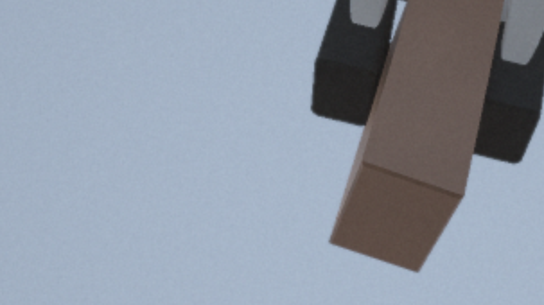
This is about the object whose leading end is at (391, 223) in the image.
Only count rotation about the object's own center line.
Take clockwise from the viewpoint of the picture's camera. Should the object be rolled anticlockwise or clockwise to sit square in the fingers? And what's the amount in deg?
anticlockwise, 7°
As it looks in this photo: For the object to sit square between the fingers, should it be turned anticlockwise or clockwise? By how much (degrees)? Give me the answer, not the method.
anticlockwise, 7°
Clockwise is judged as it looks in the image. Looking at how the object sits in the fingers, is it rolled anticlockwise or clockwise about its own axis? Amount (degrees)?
clockwise, 7°
